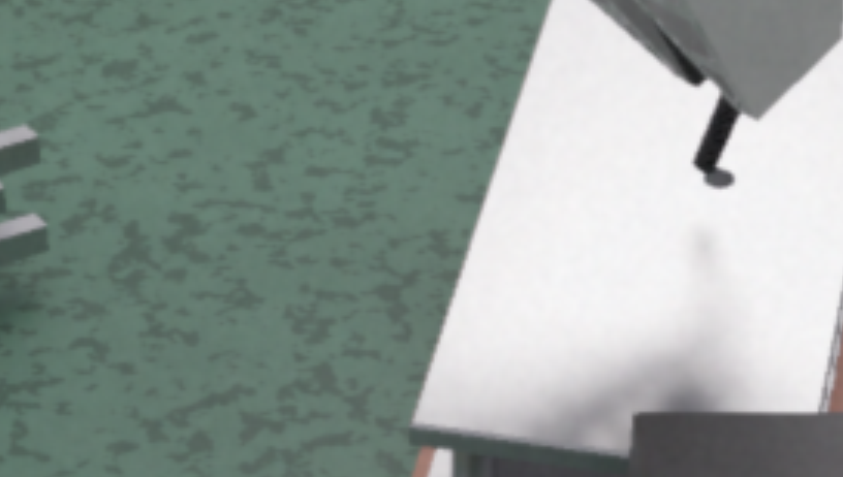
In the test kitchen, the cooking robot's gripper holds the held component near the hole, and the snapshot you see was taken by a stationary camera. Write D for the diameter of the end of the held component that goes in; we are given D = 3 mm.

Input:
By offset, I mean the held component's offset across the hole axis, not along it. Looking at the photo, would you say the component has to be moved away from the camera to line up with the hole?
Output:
Yes
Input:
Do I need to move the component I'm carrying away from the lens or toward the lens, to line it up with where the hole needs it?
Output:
I need to move it away from the lens.
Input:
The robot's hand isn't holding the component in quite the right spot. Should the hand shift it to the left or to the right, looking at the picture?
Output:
It should shift it to the right.
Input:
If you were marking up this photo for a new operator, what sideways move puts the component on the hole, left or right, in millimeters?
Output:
Right, 1.7 mm
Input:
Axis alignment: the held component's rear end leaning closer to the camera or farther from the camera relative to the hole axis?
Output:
Closer
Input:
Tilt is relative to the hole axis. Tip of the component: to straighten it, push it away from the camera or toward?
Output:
Toward
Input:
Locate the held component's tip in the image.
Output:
(704, 164)
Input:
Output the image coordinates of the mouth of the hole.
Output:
(719, 178)
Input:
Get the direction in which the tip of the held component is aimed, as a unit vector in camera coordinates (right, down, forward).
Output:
[-0.12, 0.45, 0.89]
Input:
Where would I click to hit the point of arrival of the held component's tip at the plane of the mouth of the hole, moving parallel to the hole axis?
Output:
(701, 201)
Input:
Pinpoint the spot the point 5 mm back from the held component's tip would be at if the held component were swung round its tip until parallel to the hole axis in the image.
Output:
(707, 126)
